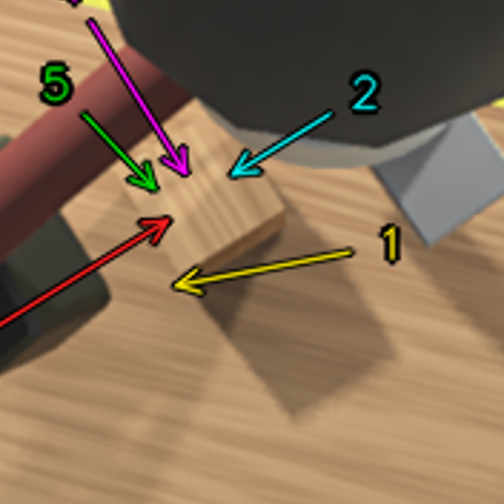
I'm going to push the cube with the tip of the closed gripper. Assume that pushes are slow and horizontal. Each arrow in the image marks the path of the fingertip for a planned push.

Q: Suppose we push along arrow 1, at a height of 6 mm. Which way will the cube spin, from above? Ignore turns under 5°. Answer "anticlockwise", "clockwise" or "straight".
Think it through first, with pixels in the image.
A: The push goes from (350, 252) to (176, 285).
In the image, it goes mostly left.
The center of mass is at (202, 199). Projected to the push's height, it's at (204, 204).
The push's line passes below the center of mass.
Pushing left, below the center of mass, turns it clockwise.
Answer: clockwise
